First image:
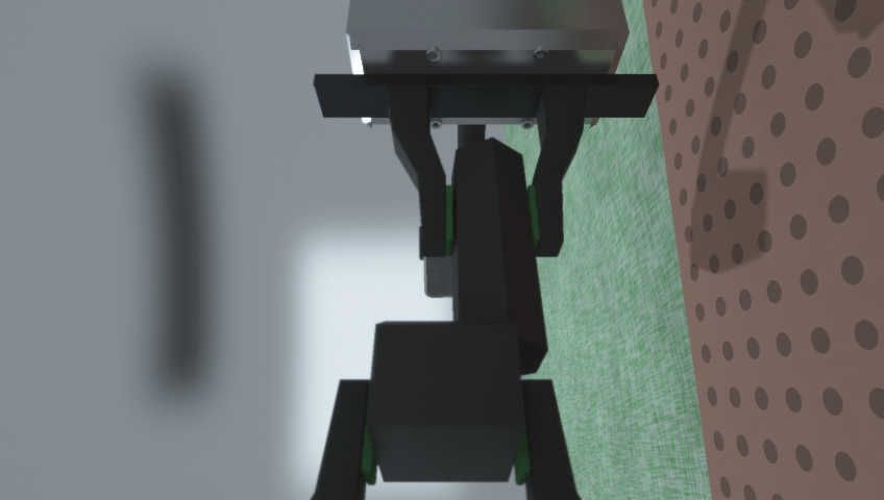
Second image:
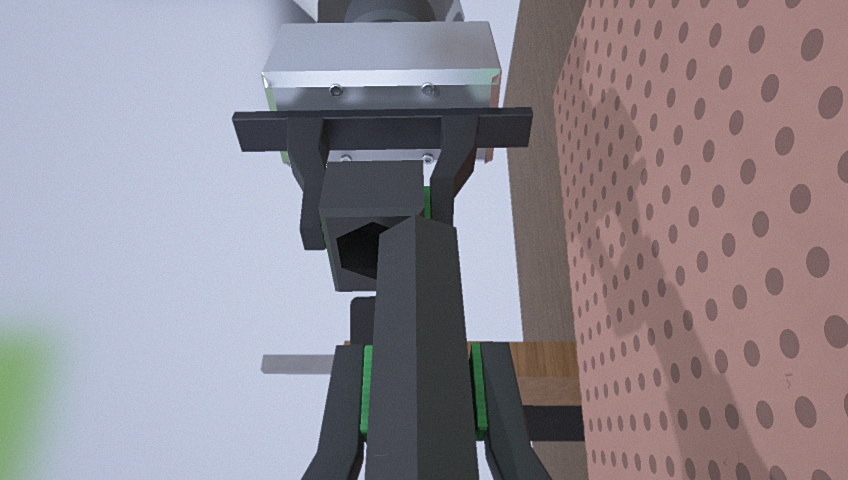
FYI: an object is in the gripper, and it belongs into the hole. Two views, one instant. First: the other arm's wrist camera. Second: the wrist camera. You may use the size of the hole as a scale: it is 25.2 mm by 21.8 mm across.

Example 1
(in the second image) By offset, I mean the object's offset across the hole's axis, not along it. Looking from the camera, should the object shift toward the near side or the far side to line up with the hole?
Far side
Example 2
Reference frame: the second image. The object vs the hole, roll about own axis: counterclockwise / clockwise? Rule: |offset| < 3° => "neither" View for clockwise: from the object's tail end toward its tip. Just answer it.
Counterclockwise
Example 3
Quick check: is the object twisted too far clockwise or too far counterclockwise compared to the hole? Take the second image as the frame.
counterclockwise
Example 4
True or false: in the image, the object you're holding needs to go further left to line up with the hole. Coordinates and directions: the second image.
True
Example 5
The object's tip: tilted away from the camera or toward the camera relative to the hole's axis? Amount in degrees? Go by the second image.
0°
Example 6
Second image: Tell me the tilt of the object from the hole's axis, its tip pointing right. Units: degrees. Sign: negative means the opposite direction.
0
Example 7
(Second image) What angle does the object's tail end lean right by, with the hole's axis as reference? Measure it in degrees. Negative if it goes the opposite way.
0
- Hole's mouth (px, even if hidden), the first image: [446, 359]
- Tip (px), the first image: [499, 360]
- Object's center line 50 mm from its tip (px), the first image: [489, 210]
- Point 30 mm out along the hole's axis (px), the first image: [446, 259]
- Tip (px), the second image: [420, 246]
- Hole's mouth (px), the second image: [376, 252]
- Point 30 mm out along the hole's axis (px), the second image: [370, 338]
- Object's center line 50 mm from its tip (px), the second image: [423, 411]
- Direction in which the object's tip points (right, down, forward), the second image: [-0.02, -0.71, 0.71]
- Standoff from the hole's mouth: 2 mm
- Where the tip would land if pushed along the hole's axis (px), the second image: [420, 241]
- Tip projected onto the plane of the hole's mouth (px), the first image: [500, 367]
